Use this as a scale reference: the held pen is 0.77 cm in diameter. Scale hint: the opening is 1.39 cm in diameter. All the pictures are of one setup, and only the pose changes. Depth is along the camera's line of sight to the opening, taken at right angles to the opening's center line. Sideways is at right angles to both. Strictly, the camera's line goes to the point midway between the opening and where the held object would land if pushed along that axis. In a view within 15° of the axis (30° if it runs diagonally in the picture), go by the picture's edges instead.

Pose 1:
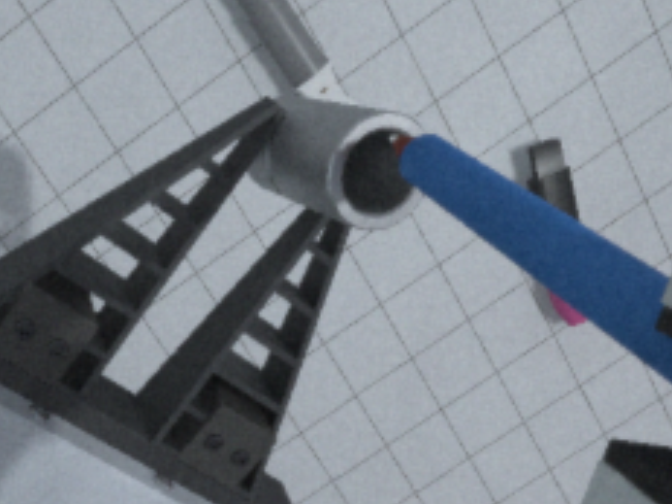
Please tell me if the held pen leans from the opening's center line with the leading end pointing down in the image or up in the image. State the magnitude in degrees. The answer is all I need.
Up, 9 degrees
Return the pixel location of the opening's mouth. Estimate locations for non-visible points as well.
[381, 173]

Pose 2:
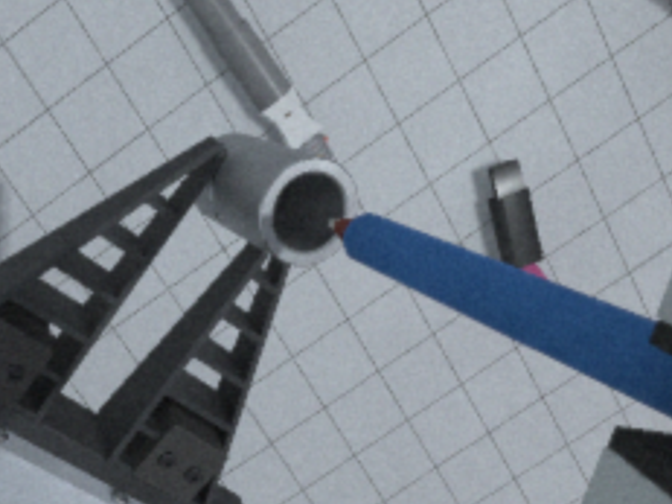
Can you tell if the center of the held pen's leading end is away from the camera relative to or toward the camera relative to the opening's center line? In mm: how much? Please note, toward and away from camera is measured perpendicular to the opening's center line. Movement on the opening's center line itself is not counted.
0.0 mm
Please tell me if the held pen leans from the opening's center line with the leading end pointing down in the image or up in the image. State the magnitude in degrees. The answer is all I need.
0 degrees
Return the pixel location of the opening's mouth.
[310, 213]

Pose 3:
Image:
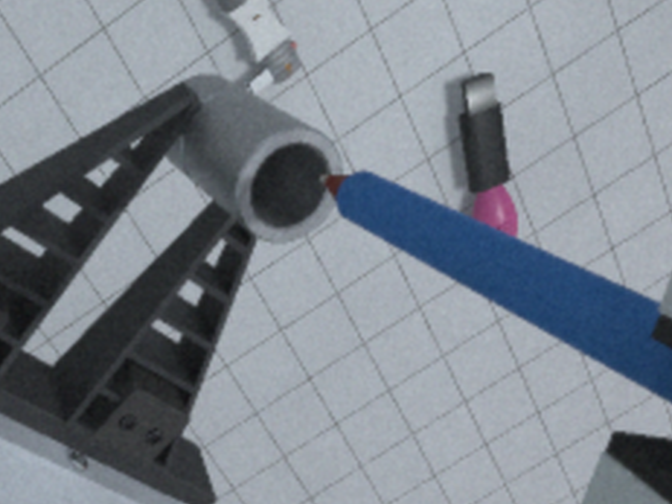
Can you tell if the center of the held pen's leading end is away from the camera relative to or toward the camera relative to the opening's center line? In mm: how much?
Away, 3.8 mm
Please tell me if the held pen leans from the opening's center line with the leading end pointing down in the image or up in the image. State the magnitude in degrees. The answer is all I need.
Down, 3 degrees
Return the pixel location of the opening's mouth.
[290, 187]

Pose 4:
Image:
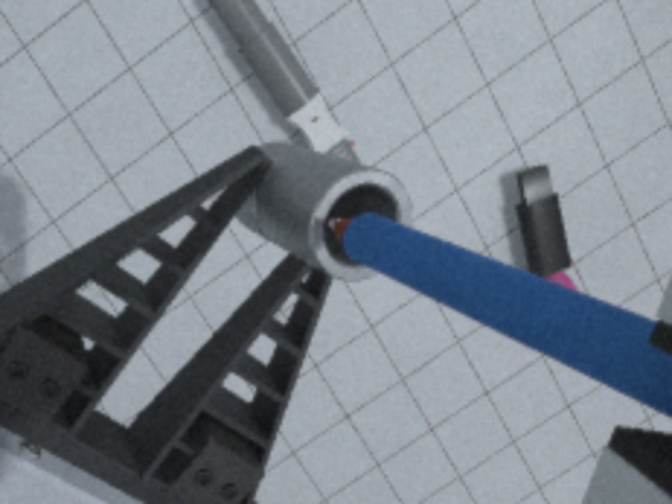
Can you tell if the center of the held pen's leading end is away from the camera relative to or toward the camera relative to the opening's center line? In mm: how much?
Toward, 6.1 mm
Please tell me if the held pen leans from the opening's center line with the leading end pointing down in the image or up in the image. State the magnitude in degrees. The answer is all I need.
0 degrees
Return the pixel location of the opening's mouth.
[362, 226]
